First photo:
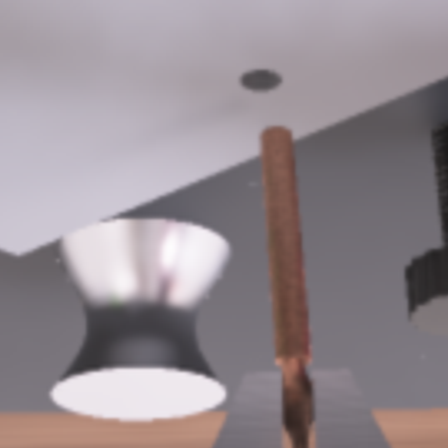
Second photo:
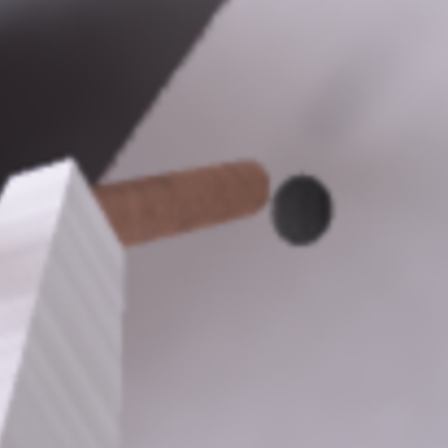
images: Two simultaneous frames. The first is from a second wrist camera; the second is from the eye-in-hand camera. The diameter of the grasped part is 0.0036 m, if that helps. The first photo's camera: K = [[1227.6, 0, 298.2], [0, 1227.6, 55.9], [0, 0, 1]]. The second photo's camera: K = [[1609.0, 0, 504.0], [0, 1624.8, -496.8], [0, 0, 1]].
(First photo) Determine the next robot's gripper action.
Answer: Swing the grasped part's rear end 2 deg left, pivoting on its leading end. Shift the grasped part 0.001 m left and 0.002 m toward the camera. Then guide it straight in.
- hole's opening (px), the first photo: (260, 80)
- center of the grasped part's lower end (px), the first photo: (275, 132)
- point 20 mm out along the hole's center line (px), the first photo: (264, 250)
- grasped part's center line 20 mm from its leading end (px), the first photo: (289, 306)
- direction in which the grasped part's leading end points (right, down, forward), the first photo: [-0.08, -0.83, 0.54]
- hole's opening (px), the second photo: (301, 210)
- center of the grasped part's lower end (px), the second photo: (248, 187)
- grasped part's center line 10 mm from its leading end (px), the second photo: (182, 201)
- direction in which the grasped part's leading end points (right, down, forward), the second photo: [0.26, 0.30, 0.92]
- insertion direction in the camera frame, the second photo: [0.23, 0.33, 0.91]
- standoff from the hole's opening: 0.005 m
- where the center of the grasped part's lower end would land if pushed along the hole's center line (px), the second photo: (276, 183)
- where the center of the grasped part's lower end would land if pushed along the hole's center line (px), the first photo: (274, 89)
